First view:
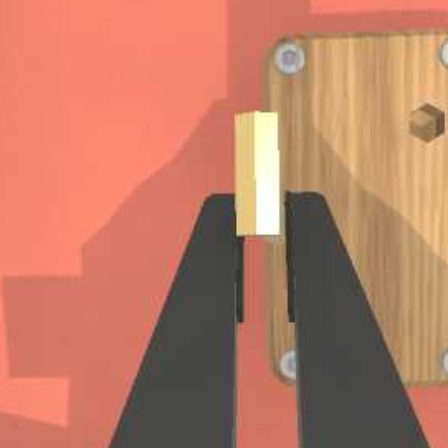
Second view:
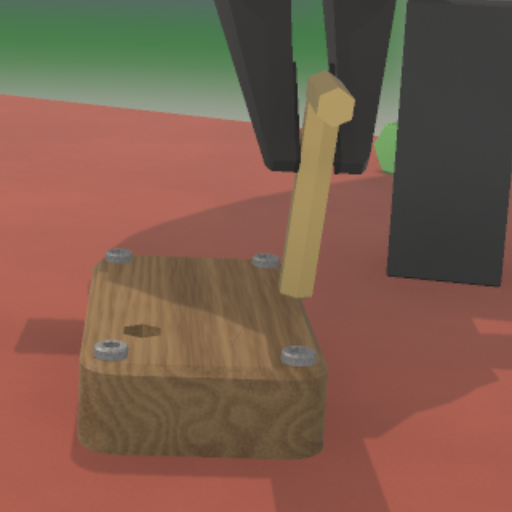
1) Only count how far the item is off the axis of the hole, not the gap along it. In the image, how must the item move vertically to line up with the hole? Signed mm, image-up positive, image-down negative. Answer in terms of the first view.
+20.8 mm
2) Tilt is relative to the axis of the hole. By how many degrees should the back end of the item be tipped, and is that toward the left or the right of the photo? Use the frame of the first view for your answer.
5°, toward the right.
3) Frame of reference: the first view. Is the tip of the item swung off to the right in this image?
Yes.
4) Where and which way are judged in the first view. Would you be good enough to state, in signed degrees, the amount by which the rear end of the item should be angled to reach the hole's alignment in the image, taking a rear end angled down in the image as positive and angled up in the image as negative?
+3°
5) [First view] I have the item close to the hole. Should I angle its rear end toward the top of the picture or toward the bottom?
Bottom
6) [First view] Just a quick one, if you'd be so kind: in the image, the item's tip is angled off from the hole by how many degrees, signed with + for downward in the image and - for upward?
+3°
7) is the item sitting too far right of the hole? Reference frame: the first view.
no
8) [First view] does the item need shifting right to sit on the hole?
yes
